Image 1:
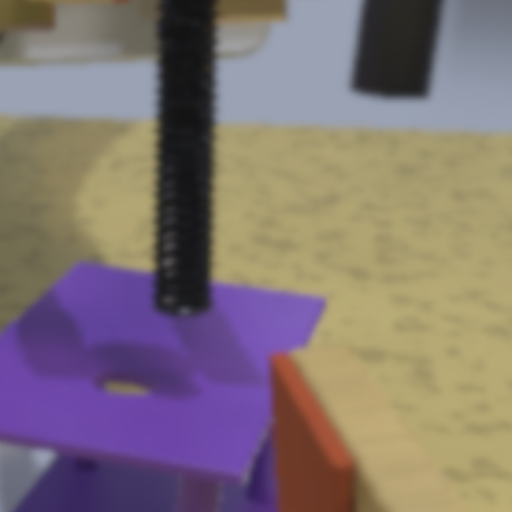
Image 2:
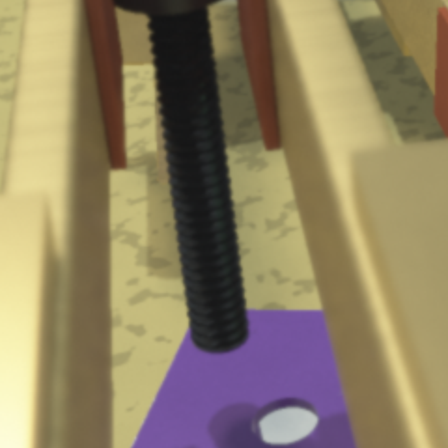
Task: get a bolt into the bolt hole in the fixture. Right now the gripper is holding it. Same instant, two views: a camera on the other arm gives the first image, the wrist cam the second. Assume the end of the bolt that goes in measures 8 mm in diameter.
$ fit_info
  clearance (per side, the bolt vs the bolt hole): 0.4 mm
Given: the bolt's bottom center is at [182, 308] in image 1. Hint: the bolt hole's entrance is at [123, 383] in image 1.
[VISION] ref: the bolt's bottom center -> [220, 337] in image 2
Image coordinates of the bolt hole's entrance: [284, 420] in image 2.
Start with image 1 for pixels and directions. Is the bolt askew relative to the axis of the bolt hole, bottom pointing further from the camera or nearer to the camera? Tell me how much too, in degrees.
further, 1°
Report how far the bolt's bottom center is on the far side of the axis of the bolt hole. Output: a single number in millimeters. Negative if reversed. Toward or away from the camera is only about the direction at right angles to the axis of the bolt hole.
-3
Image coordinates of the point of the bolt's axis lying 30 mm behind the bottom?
[186, 69]
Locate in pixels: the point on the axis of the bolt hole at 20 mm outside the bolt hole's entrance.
[138, 234]
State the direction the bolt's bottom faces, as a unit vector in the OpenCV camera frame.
[0.02, 0.92, 0.39]
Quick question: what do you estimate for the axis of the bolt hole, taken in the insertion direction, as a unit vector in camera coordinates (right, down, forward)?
[-0.07, 0.92, 0.38]
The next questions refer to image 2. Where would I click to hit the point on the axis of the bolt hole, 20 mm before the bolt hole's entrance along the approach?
[254, 290]
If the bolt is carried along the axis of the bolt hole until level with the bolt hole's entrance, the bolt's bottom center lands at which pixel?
[238, 410]
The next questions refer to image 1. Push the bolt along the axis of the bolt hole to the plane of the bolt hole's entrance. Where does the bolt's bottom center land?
[172, 394]
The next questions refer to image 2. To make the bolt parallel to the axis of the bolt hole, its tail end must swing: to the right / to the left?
left
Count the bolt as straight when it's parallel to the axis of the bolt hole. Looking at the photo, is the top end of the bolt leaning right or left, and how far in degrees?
Right, 5°
